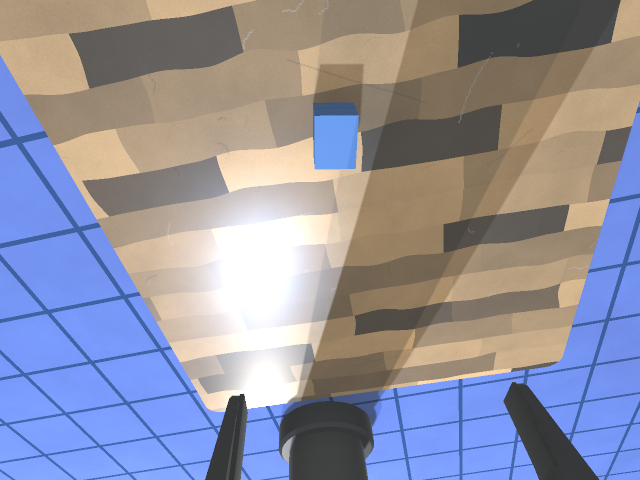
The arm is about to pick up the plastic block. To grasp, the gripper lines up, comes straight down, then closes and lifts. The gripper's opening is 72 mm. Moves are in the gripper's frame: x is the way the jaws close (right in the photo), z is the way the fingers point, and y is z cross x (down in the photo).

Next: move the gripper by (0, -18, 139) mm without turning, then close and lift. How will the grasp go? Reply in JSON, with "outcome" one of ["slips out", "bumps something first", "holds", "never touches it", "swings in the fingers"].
{"outcome": "holds"}
